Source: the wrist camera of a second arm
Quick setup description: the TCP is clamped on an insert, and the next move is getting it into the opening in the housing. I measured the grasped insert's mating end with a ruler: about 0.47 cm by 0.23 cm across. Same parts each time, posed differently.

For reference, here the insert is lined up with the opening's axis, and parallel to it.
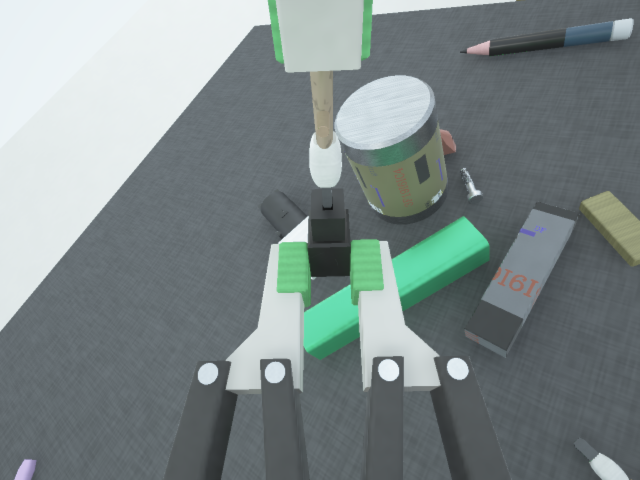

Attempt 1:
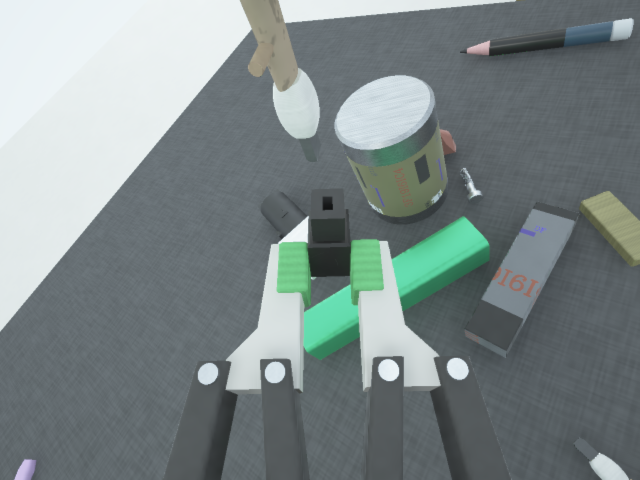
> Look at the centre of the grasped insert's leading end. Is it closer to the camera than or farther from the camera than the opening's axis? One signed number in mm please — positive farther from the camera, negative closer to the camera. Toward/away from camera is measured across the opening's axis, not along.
0.1

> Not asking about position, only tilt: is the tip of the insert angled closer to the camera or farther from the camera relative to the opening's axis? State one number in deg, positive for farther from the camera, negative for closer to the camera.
5

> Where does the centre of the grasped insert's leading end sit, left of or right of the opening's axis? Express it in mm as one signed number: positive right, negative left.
-2.2
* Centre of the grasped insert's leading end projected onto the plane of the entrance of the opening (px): (318,203)
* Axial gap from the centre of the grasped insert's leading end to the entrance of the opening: 14.7 mm

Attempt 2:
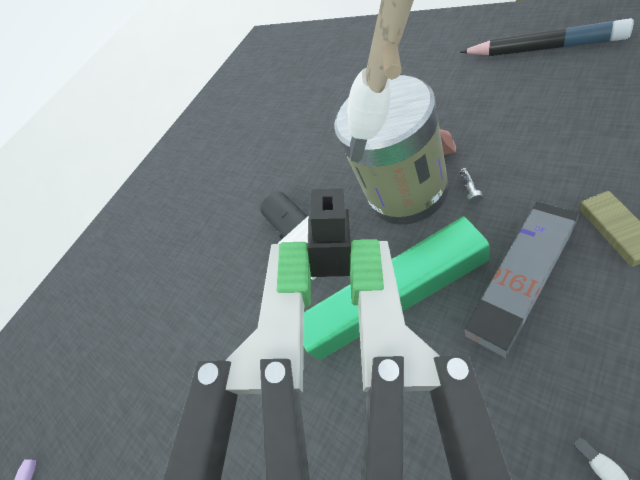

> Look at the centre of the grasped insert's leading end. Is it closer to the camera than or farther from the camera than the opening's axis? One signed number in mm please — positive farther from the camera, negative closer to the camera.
-0.4

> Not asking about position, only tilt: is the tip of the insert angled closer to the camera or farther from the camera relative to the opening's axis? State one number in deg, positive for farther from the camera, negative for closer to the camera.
9

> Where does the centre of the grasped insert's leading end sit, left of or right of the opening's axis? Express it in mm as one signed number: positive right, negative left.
6.5
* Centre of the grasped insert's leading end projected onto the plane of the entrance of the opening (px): (352,203)
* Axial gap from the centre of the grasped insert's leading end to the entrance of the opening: 14.8 mm

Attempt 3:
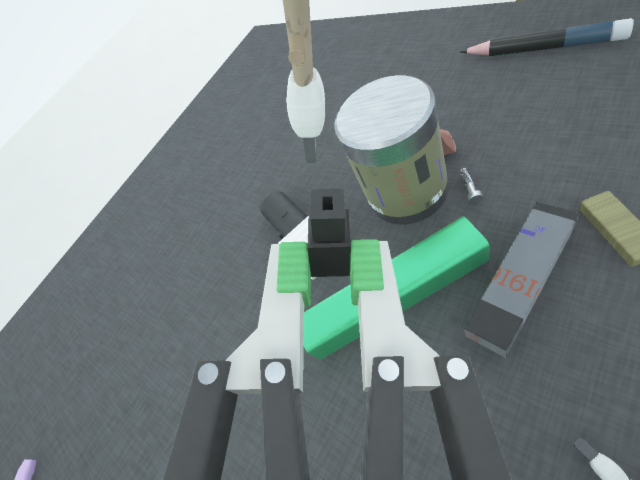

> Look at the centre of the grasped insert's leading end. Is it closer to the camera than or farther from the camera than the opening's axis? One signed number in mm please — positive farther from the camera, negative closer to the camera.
0.3

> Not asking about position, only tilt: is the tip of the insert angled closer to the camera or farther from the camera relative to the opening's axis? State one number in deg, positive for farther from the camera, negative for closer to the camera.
3

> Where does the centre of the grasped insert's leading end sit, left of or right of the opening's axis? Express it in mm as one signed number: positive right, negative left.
-3.1
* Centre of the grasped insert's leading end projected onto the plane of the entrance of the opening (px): (315,203)
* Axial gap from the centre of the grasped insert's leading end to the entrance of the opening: 14.1 mm

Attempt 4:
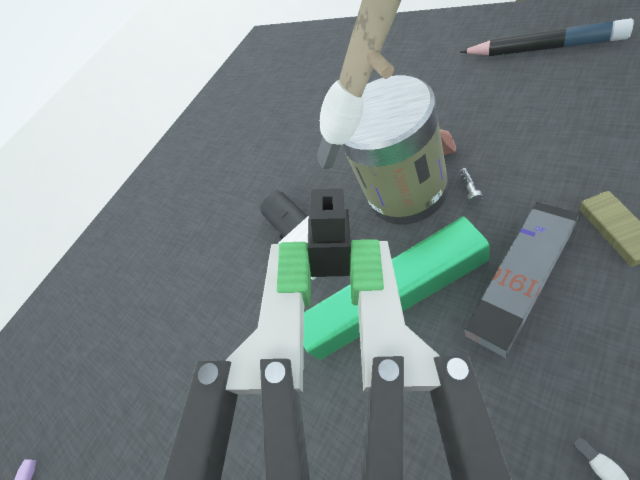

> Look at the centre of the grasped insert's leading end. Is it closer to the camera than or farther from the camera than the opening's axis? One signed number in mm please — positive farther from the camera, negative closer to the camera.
2.9

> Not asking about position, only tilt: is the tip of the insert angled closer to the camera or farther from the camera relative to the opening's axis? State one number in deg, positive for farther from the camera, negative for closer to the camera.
-3

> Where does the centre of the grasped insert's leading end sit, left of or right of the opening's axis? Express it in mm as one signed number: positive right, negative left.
-0.6
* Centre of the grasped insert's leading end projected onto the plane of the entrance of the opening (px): (324,195)
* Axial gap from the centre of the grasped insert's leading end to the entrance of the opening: 10.0 mm

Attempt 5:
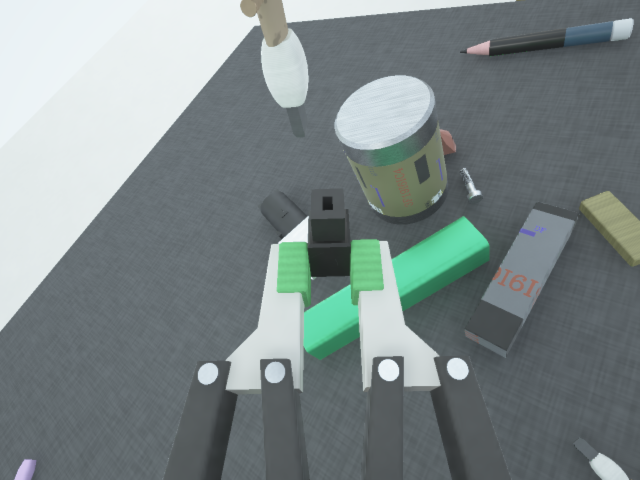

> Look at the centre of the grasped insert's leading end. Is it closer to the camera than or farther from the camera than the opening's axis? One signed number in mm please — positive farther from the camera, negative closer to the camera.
0.8

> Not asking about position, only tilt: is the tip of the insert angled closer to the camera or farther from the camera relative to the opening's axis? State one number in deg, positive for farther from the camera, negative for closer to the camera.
1

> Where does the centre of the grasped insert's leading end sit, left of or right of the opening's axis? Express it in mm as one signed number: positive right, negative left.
-4.7
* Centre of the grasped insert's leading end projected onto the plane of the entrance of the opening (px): (309,202)
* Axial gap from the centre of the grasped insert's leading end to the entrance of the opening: 20.5 mm
